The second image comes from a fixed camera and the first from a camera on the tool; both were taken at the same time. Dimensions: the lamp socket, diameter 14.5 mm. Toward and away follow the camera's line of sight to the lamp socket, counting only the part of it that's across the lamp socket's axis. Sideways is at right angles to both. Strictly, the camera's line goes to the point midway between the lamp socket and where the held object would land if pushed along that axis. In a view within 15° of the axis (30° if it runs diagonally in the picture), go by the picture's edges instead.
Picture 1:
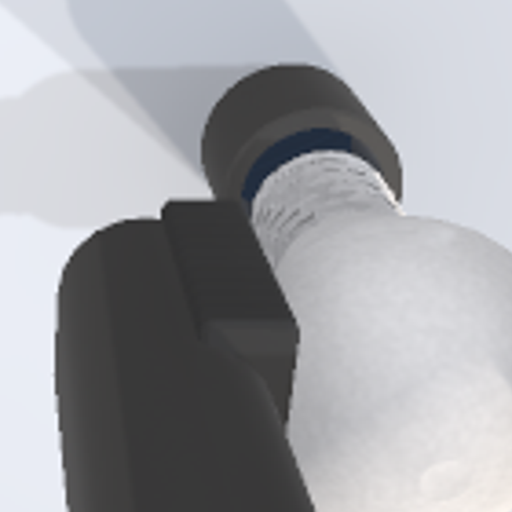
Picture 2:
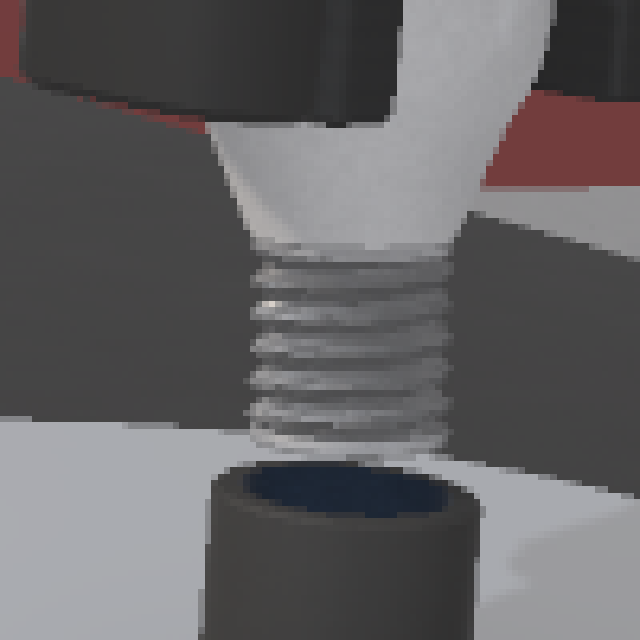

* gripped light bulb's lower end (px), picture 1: (318,211)
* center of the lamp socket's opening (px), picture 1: (312,196)
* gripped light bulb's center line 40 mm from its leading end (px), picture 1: (431,453)
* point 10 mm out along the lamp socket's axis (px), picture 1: (335,237)
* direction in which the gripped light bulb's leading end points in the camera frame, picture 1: [0.00, -0.55, 0.84]
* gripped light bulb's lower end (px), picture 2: (348,441)
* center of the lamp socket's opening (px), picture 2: (346,490)
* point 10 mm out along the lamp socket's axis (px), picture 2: (357,343)
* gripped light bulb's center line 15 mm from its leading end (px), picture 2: (352,220)
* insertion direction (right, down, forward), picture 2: [-0.07, 1.00, 0.03]
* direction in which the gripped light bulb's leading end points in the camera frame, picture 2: [-0.02, 1.00, -0.01]
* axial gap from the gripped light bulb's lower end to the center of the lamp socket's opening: 3.2 mm
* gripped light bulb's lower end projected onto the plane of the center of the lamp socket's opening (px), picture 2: (344,489)
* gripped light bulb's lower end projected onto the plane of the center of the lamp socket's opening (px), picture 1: (311,198)

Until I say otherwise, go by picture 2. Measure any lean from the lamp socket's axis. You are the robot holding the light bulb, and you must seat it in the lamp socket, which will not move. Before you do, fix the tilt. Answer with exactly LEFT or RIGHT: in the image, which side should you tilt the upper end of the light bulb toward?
RIGHT

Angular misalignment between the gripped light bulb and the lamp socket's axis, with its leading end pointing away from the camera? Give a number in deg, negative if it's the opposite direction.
-2

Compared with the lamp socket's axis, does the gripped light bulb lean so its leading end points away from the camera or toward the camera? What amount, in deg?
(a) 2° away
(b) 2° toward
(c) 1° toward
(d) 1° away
b

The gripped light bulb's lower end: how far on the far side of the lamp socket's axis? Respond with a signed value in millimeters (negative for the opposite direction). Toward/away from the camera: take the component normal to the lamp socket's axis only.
+0.2
